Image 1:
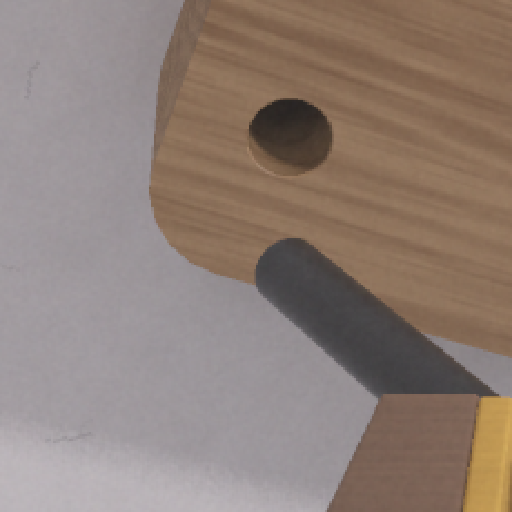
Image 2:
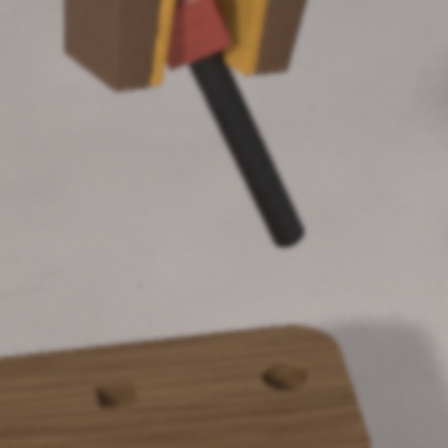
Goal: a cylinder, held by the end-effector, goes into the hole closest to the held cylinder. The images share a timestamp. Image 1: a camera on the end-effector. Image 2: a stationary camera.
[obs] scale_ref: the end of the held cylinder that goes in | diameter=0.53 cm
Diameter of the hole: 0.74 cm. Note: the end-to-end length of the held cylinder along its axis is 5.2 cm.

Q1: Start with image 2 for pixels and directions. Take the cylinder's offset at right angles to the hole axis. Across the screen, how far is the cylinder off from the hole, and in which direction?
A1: 1 mm to the right
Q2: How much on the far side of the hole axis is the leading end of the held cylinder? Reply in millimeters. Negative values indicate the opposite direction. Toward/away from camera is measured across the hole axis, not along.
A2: 1
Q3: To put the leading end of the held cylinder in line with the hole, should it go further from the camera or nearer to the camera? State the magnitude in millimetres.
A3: Nearer, 1 mm
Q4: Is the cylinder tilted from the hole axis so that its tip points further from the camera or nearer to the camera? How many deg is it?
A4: Further, 13°
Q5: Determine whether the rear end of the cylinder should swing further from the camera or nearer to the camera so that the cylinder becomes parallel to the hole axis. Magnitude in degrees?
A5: Further, 13°
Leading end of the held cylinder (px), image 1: [287, 270]
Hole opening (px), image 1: [289, 138]
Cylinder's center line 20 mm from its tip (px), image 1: [410, 375]
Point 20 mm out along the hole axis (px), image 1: [299, 229]
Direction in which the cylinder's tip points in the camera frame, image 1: [-0.56, -0.33, 0.76]
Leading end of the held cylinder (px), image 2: [289, 235]
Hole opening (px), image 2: [284, 376]
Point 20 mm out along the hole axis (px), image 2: [284, 274]
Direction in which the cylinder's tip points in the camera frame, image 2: [0.42, 0.56, 0.72]
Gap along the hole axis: 27 mm
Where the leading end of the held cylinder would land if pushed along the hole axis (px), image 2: [289, 372]
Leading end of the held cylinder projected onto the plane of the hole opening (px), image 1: [276, 143]
